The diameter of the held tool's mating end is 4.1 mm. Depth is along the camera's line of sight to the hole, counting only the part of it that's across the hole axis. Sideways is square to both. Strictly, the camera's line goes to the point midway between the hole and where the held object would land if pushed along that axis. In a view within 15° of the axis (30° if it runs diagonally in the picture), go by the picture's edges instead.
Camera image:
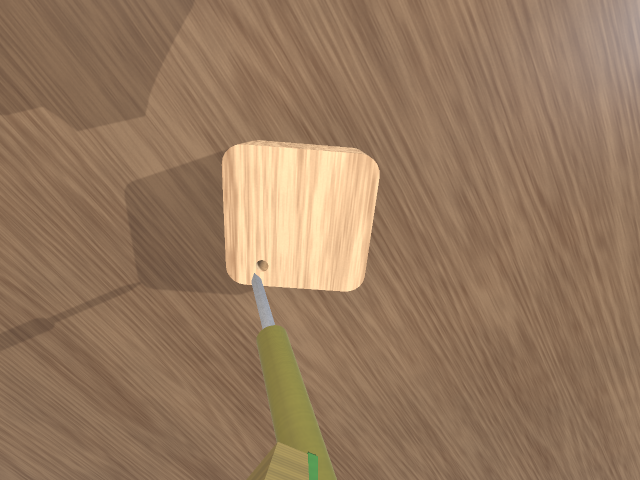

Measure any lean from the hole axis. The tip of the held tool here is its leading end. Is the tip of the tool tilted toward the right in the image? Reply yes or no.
no

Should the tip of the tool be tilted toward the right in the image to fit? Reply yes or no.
yes

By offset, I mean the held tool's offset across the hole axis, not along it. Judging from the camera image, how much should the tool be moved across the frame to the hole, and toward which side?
1.6 mm toward the right

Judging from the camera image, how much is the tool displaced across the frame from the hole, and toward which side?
1.6 mm toward the left

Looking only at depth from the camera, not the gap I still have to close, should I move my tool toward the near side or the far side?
Toward the near side.

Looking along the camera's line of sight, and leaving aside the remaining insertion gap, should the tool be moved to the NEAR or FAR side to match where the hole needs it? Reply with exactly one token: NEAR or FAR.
NEAR
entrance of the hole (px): (262,265)
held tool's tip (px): (254,273)
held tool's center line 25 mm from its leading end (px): (263,308)
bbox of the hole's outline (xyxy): [255, 260, 268, 271]
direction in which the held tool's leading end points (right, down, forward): [-0.32, -0.39, 0.86]
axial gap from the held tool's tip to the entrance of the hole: 6.2 mm
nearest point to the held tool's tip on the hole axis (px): (259,272)
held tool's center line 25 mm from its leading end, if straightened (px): (239,307)
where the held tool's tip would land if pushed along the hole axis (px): (257,267)
